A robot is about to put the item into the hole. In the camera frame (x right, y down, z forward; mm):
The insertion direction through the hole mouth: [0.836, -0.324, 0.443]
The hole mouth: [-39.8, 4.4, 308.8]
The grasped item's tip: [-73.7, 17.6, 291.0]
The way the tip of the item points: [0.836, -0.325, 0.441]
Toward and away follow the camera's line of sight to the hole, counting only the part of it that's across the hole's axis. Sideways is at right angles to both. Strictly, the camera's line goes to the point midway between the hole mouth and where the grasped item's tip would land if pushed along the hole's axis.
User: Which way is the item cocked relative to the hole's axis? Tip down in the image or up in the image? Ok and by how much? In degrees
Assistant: 0 degrees
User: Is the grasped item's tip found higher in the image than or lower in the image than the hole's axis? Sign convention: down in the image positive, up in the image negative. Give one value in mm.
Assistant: 0.1
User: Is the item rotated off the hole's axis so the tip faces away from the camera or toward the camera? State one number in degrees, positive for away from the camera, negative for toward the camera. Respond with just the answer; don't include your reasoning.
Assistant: 0
